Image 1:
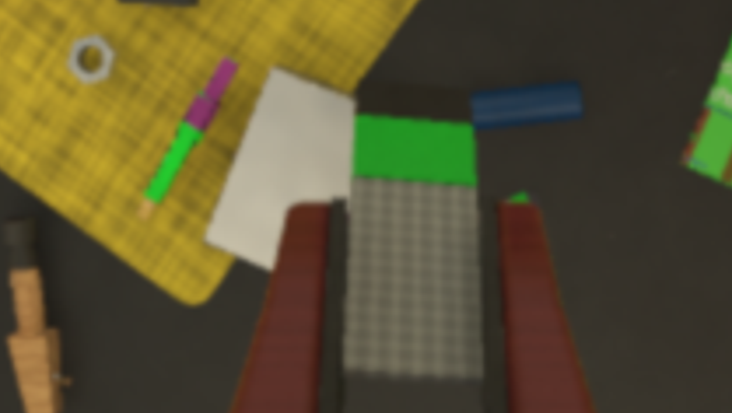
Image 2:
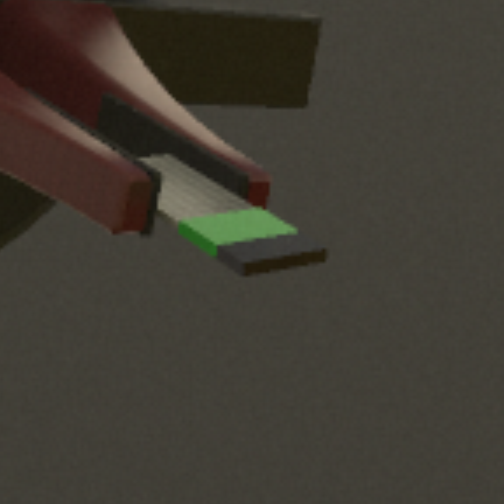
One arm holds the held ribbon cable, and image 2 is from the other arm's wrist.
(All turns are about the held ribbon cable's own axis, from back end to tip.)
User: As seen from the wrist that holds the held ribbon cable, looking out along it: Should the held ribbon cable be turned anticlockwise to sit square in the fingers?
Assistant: yes

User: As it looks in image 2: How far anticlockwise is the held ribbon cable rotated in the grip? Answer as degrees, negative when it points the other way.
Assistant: 7
